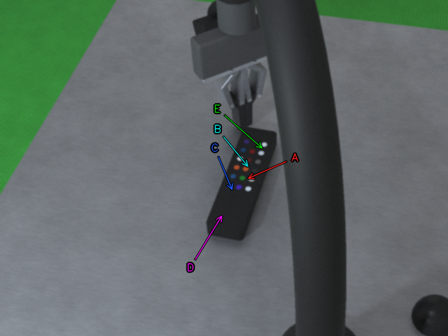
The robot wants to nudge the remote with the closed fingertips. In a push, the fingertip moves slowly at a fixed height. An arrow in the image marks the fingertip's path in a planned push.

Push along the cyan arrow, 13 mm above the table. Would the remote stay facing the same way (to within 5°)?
No.
